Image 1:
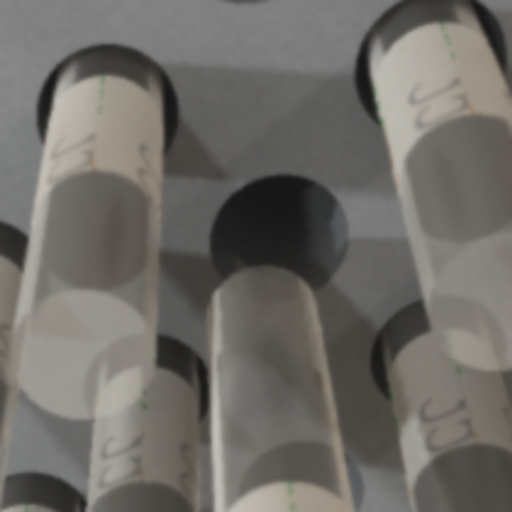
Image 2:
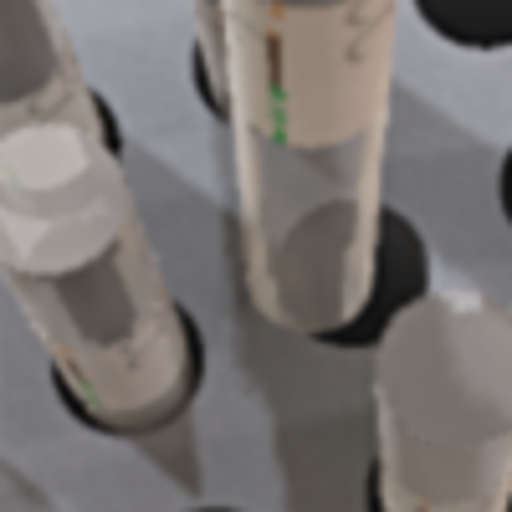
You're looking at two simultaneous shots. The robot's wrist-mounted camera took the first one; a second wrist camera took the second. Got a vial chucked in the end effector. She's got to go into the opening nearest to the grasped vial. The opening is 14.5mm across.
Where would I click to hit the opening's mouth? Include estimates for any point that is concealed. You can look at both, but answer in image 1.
(278,240)

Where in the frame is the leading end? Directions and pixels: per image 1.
(261,314)

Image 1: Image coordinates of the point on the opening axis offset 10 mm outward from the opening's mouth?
(282,283)

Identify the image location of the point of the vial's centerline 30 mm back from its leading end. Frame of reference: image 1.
(276,450)

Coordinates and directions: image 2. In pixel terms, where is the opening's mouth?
(353,273)

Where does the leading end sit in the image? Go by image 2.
(309,275)

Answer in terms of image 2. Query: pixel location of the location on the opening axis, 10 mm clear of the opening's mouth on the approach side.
(351,243)

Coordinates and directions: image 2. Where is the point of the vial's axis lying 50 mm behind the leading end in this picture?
(309,50)

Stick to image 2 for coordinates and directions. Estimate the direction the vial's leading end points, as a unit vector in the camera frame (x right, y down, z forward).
[0.00, 0.30, 0.95]

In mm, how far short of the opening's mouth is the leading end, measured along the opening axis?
8.6 mm

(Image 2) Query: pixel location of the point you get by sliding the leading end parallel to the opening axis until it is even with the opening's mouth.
(312,300)

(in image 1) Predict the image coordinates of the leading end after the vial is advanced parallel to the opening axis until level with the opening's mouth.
(258,277)

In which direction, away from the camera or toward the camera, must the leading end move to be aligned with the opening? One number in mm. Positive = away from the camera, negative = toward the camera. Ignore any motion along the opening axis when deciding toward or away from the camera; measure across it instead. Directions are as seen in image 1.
-3.9

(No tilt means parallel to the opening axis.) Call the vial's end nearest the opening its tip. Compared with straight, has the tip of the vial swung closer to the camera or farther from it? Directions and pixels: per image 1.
farther

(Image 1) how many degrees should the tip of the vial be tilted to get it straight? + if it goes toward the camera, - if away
+4°

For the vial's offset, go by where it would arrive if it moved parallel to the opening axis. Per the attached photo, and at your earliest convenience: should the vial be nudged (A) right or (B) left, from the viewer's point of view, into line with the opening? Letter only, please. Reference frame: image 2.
A

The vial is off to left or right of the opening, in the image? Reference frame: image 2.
Left
